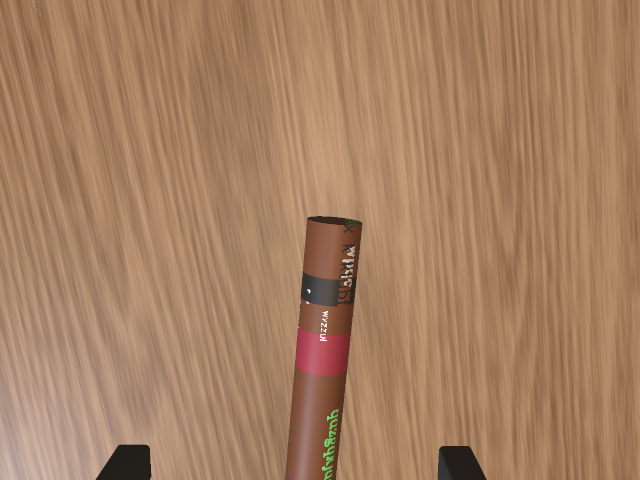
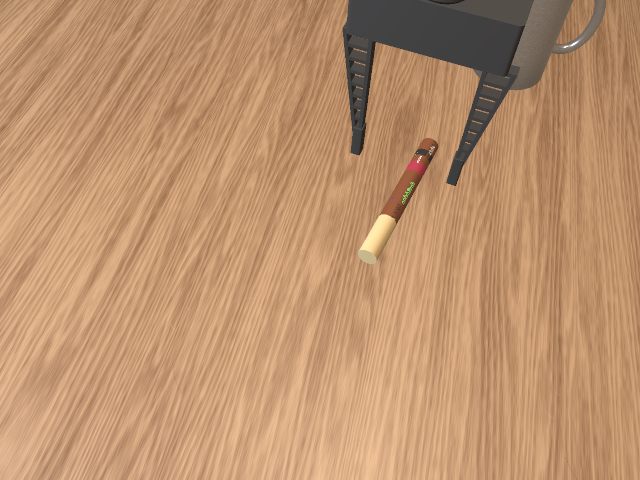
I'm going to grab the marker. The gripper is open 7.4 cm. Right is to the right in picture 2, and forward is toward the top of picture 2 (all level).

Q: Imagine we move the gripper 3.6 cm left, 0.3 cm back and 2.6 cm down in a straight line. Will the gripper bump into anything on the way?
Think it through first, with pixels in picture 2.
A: Path of the gripper's tip: [403, 165] to [357, 187]
Height above the table: 3.4 cm to 0.9 cm
After 3.7 cm, a finger hits the marker at [408, 194].
Answer: Yes.
